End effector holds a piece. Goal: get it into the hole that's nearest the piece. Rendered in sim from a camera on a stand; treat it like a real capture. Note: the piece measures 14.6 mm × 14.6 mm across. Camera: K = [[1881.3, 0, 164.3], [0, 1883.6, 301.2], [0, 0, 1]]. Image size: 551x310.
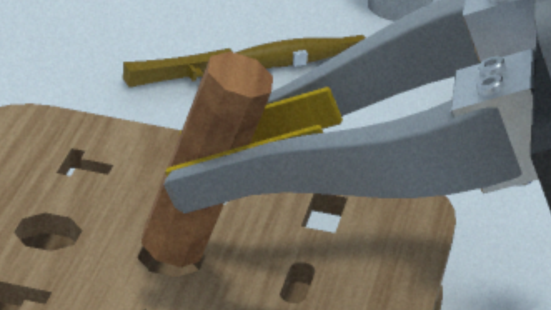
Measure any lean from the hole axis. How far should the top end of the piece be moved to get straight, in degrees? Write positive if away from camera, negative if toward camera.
+6°
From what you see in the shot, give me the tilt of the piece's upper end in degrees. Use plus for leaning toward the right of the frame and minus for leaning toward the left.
14°
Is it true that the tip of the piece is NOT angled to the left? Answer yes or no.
no
